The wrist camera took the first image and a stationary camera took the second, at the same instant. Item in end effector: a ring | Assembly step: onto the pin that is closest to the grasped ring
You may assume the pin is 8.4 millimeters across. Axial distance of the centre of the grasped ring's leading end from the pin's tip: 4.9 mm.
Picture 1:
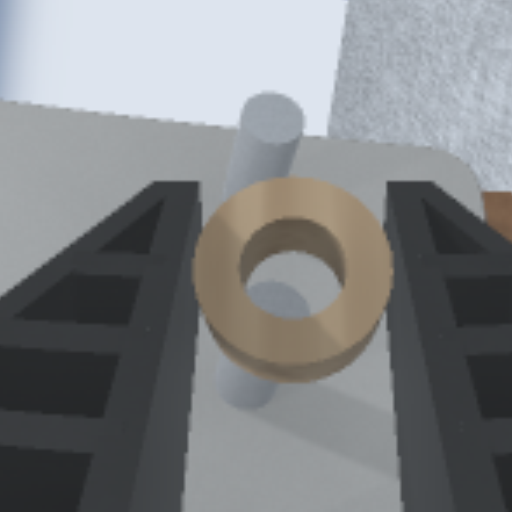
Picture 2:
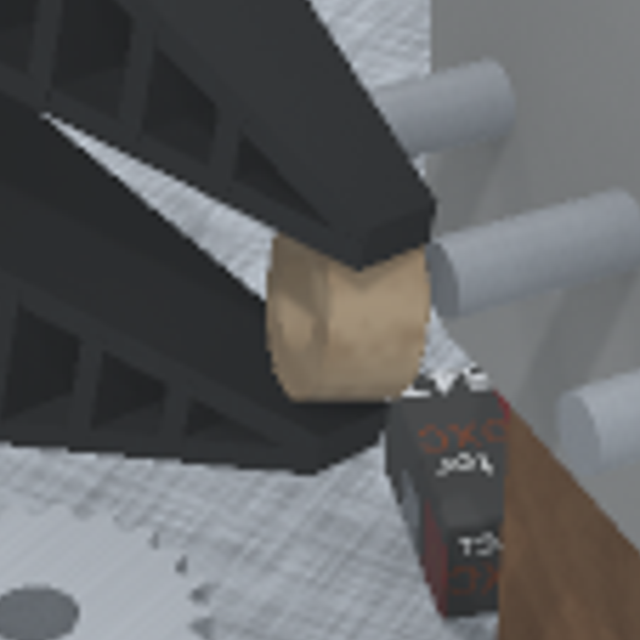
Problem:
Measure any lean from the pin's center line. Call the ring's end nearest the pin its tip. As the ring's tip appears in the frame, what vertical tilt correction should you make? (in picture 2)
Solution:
Tip tilted up

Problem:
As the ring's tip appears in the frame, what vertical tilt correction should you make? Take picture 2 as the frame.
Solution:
Tip tilted up

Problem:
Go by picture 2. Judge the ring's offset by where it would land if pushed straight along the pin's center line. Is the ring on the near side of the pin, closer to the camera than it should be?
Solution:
No

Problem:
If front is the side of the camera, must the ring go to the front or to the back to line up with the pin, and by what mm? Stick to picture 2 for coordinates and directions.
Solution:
To the front, 0.9 mm.

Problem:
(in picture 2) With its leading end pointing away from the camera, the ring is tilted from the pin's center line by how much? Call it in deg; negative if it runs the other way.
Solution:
-1

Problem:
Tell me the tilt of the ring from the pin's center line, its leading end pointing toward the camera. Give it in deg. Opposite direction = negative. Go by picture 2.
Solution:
1
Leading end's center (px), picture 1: (292, 296)
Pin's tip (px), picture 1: (273, 314)
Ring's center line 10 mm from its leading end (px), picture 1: (293, 268)
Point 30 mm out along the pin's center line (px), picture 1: (333, 165)
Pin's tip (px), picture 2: (439, 280)
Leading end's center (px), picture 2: (395, 302)
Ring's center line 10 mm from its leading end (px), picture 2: (300, 301)
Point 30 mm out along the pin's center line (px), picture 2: (165, 356)
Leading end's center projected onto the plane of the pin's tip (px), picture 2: (439, 290)
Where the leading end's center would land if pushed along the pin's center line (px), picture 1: (284, 315)

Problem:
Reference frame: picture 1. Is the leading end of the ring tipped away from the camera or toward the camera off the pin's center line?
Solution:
Away
